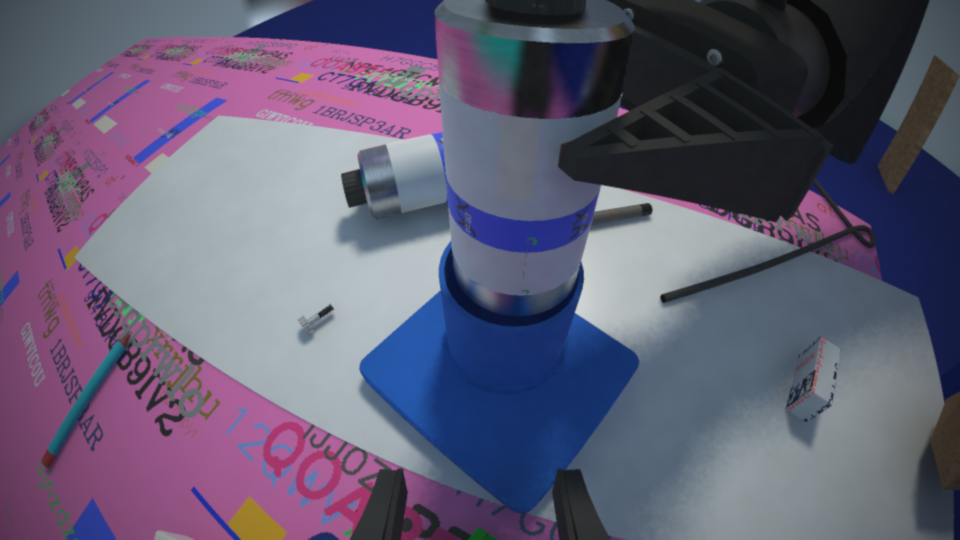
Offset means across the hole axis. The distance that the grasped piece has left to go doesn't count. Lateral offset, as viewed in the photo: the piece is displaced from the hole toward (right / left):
Right
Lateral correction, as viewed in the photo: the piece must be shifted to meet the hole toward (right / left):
Left
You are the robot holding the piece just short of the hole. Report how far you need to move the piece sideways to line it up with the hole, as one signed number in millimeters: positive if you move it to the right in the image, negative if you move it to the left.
-1.2 mm
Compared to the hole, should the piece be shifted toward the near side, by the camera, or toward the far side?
Toward the far side, 0.9 mm.
